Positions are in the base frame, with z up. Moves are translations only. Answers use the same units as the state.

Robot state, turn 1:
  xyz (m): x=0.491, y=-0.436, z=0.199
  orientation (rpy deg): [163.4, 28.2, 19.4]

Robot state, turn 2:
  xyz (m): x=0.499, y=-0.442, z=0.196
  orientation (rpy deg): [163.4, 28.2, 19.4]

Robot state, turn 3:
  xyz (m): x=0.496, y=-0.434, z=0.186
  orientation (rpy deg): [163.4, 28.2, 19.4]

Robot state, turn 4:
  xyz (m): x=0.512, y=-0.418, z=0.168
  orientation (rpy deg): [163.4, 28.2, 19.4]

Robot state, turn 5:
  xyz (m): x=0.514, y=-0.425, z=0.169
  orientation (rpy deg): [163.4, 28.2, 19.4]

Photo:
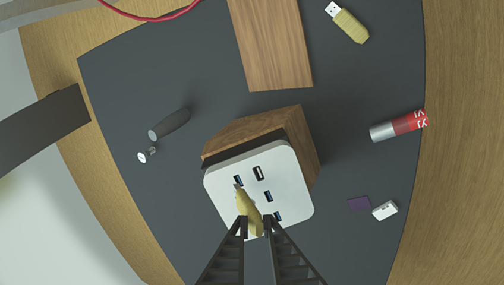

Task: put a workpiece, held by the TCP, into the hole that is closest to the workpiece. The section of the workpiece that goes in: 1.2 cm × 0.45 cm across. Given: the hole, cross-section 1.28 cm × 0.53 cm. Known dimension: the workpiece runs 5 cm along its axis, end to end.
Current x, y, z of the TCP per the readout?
x=0.514, y=-0.425, z=0.169
